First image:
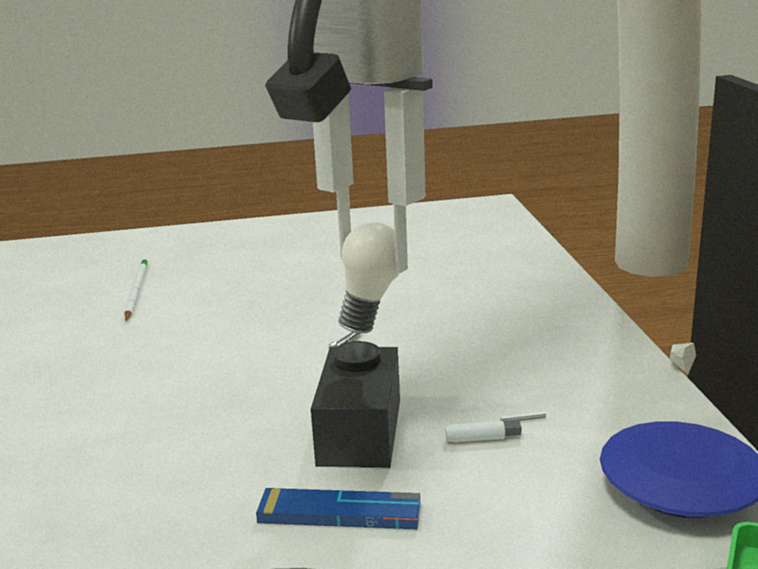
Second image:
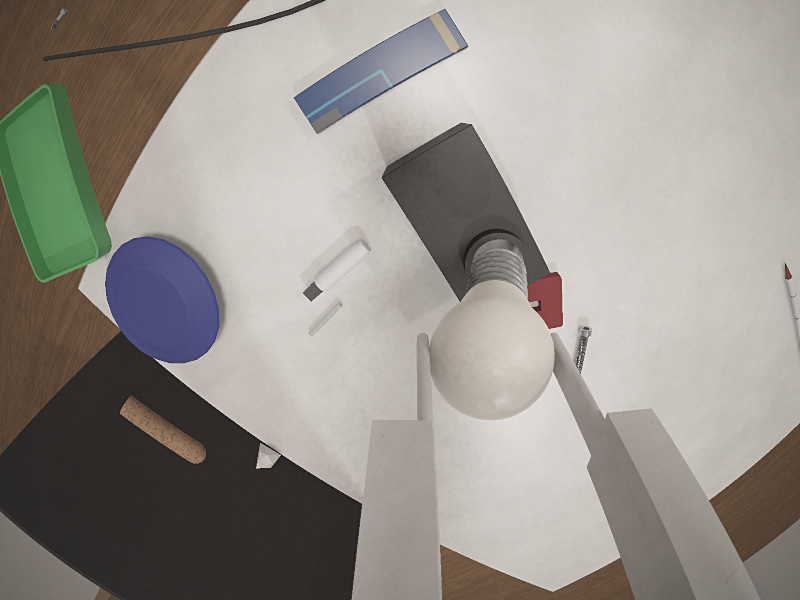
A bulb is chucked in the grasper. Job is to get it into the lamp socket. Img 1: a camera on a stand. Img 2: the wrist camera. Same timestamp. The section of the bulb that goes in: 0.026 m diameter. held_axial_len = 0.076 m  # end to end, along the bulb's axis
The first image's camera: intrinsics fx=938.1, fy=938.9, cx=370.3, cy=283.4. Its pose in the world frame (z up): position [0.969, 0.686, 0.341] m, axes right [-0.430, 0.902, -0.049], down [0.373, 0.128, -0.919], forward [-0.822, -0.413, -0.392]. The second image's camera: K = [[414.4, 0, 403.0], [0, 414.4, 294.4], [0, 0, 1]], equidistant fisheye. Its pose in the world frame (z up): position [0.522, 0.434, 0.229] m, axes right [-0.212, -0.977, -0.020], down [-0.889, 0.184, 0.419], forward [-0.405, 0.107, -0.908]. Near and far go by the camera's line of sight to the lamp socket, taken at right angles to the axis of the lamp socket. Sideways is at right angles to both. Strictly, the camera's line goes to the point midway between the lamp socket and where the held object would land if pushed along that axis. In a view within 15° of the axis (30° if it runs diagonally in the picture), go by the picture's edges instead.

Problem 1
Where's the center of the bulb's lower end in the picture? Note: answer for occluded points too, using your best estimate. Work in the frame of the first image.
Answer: [355, 325]
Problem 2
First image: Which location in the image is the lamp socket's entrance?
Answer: [356, 351]
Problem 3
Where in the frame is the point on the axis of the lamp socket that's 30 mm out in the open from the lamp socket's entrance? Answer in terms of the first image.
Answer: [354, 313]
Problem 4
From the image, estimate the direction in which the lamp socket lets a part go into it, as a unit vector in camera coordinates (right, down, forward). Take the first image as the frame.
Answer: [0.05, 0.92, 0.39]
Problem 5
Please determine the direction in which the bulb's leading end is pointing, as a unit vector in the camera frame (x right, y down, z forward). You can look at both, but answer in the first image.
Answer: [-0.24, 0.91, 0.34]
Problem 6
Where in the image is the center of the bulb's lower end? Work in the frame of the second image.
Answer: [498, 271]
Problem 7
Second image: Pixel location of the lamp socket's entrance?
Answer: [497, 264]
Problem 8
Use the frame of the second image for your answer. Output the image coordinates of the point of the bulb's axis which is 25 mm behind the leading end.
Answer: [495, 305]
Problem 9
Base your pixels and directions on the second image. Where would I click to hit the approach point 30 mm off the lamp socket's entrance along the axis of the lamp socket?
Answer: [510, 289]
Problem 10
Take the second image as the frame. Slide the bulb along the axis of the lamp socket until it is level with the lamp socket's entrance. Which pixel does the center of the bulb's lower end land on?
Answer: [489, 254]
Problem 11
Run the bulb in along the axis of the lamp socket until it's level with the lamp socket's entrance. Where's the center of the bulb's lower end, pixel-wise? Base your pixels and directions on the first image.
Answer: [357, 356]
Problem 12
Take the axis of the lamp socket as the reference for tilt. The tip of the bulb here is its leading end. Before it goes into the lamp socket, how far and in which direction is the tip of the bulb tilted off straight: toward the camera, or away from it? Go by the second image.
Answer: 5° toward the camera
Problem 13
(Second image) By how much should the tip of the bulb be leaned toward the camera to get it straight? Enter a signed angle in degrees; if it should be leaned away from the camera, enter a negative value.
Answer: -5°
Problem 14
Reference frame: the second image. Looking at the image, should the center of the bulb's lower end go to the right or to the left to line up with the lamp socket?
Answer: Right
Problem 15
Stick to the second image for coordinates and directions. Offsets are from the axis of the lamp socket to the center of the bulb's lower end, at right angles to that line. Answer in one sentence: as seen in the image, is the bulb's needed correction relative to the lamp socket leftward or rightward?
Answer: Its needed correction is rightward.
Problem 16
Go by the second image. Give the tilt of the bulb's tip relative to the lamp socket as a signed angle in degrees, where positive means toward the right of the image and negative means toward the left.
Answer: +16°
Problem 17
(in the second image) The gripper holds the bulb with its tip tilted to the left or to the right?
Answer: The tip is tilted to the right.
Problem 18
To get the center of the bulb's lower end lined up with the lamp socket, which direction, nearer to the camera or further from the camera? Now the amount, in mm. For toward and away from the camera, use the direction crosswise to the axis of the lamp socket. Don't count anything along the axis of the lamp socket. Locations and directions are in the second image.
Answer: 7.4 mm further
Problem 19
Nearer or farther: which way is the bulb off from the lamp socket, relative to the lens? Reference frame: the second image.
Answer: Nearer
